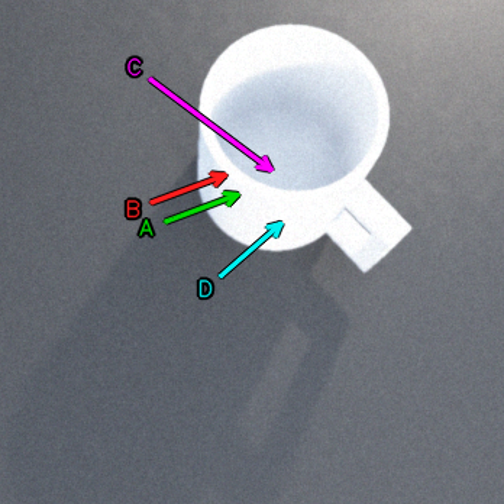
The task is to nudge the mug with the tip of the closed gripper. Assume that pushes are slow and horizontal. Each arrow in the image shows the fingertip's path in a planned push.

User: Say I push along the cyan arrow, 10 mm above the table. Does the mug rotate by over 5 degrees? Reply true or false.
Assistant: true
